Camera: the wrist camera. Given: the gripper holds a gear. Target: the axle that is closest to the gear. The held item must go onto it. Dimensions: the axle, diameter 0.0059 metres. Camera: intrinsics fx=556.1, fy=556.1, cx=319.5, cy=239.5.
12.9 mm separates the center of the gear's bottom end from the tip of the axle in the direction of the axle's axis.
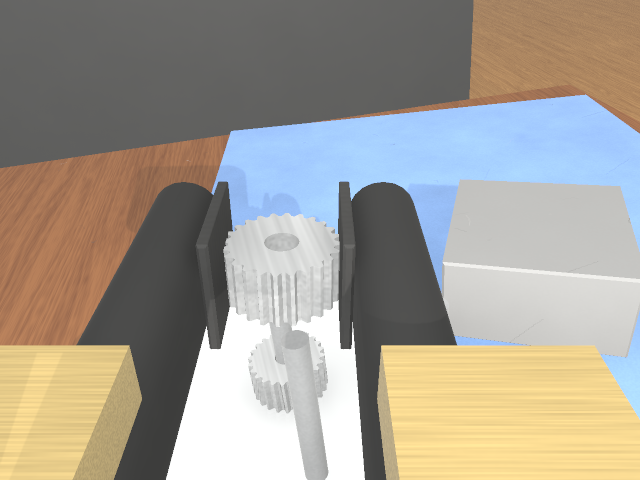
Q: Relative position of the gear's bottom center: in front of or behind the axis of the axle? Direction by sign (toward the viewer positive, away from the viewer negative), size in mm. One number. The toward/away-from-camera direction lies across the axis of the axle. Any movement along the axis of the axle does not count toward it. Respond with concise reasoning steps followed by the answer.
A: Bottom at (283, 289), axle at (294, 339)
Gap along the axis ≈ 12.9 mm
Pushed straight on, it lands at (292, 339)
Its miss has a component of 0.8 px away from the viewer
Scale that way ≈ 3.24 px/mm
Offset = 0.8 / 3.24 = 0.2 mm
Answer: -0.2
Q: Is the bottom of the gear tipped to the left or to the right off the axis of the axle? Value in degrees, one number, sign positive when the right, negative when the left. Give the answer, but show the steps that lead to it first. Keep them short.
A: Bottom at (283, 289)
10 mm back along its center line: (281, 246)
If it were straight, that would be at (276, 247)
The difference has a component of 5.3 px to the right
At about 5.38 px/mm, that's 5.3 / 5.38 = 1.0 mm
Its top leans asin(1.0 / 10) = 6° that way, so its bottom points to the left
Answer: -6
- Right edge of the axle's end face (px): (308, 337)
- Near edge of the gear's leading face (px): (289, 322)
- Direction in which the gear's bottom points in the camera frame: [0.00, 0.85, 0.53]
